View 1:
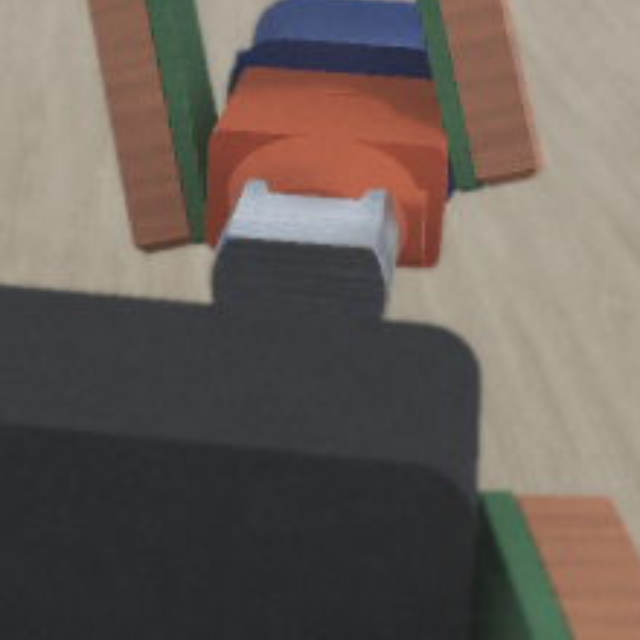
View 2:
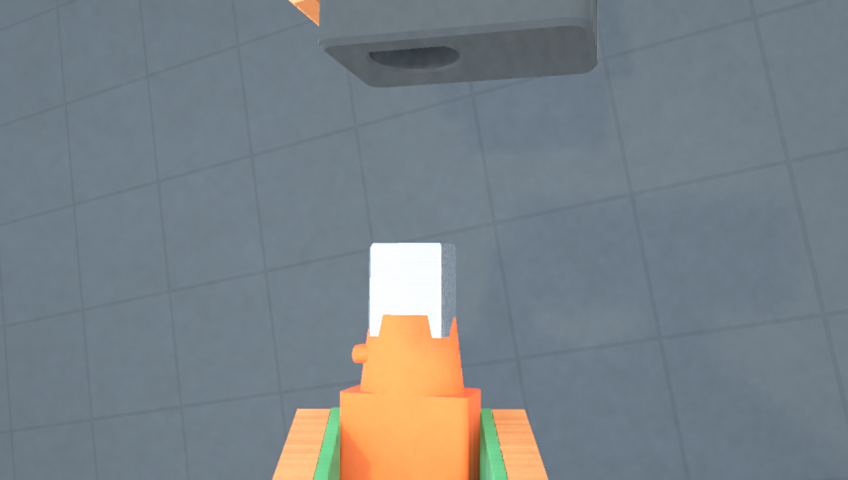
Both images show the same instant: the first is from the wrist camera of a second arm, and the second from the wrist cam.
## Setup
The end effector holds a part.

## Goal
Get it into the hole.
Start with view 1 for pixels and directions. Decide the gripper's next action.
It's lined up and straight, so guide it straight in.
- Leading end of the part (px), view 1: (298, 290)
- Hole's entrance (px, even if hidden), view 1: (250, 458)
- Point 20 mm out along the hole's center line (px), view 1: (287, 327)
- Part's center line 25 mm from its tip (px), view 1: (329, 181)
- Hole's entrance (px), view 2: (414, 58)
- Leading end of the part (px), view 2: (412, 244)
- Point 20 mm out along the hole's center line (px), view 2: (413, 197)
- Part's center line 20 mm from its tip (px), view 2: (411, 389)
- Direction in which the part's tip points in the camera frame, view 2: [0.01, -1.00, 0.07]
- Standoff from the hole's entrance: 26.6 mm
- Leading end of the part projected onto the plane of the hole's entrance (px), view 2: (414, 58)
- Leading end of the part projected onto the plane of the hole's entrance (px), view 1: (250, 456)
